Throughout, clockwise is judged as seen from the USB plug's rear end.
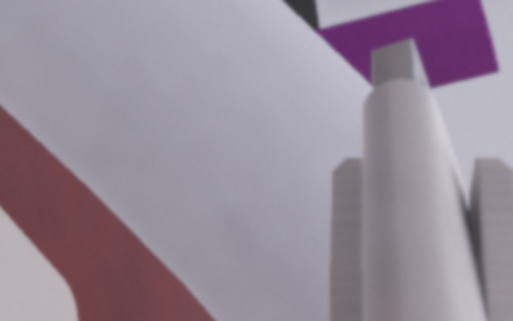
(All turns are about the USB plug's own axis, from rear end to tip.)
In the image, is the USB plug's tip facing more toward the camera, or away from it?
Away
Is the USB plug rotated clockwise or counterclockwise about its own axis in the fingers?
Counterclockwise
